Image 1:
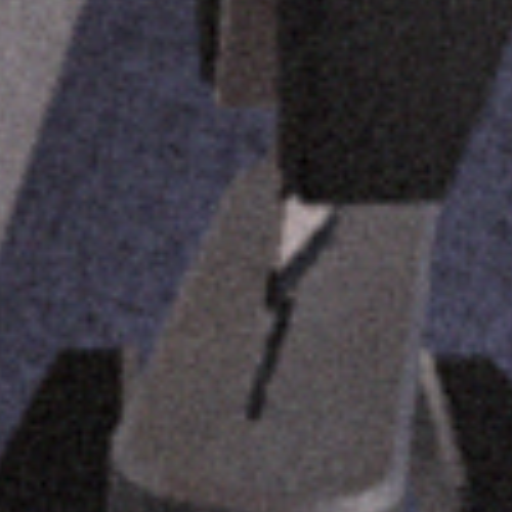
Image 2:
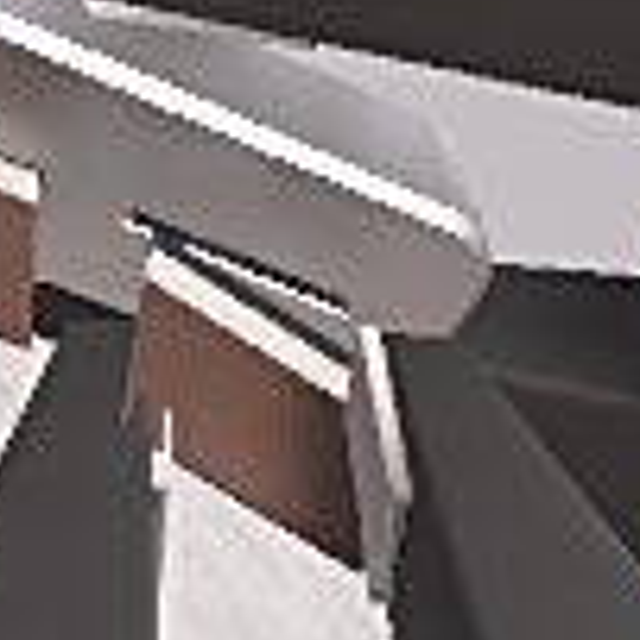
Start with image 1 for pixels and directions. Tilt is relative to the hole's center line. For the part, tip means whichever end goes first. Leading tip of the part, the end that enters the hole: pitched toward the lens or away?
Toward the lens
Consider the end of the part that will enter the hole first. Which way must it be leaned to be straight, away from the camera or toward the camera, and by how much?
Away from the camera, 7.4°
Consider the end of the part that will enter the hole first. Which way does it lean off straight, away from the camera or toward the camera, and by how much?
Toward the camera, 7.4°
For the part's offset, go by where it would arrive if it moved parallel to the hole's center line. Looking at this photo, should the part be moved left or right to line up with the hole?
It should be moved left.
